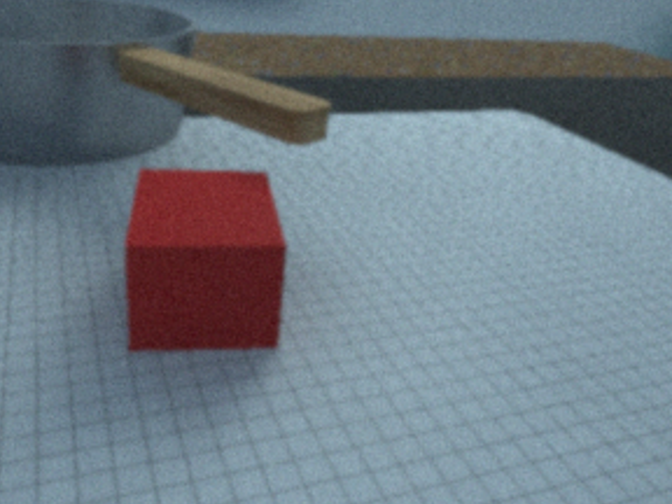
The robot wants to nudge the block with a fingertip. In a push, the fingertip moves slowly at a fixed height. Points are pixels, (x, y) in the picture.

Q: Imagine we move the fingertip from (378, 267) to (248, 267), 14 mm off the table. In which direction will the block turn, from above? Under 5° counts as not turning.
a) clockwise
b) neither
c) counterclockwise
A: b
